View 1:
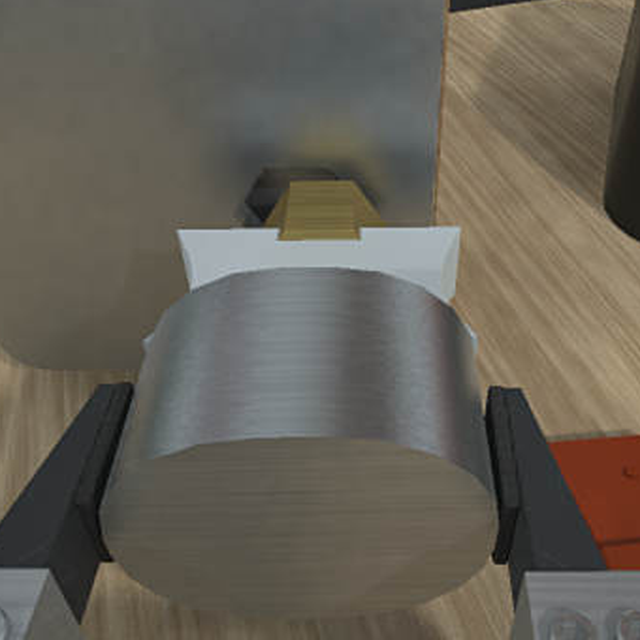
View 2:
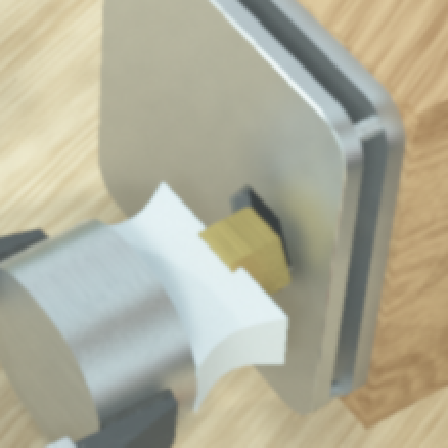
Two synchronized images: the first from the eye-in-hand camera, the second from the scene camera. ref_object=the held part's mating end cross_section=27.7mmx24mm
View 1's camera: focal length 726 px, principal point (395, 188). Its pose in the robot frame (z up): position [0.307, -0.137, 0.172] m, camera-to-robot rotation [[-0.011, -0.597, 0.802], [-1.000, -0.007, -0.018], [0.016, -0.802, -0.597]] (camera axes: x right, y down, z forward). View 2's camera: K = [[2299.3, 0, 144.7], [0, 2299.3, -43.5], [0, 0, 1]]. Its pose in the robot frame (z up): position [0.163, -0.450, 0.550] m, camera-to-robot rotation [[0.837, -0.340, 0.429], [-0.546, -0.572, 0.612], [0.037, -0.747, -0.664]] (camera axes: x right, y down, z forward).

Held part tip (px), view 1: (324, 220)
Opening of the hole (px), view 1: (299, 215)
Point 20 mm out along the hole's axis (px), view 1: (290, 274)
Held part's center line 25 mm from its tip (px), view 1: (319, 301)
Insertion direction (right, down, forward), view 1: [-0.01, -0.60, 0.80]
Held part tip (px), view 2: (262, 249)
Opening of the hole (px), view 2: (260, 233)
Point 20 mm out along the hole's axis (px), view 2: (201, 261)
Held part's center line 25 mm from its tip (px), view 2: (189, 288)
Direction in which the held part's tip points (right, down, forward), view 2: [0.82, -0.37, 0.43]
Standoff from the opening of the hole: 3.6 mm
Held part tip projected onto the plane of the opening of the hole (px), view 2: (273, 244)
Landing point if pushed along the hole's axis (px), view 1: (326, 210)
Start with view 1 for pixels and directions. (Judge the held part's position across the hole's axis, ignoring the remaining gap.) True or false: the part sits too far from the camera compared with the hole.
False
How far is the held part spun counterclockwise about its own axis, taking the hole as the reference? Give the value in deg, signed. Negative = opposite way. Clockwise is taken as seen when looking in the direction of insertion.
0
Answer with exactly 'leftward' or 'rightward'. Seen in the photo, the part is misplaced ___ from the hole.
rightward
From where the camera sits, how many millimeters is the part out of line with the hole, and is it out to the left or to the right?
6.0 mm, to the right
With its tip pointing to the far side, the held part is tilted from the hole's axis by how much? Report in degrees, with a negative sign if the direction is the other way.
-1
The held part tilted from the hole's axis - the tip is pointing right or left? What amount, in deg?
Left, 1 degree
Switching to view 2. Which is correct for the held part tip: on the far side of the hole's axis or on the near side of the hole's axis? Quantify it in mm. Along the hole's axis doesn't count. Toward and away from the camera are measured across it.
Near side, 4.6 mm
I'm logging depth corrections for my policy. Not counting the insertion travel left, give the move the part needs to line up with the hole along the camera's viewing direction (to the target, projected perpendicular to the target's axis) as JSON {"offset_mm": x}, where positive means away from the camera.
{"offset_mm": 4.6}
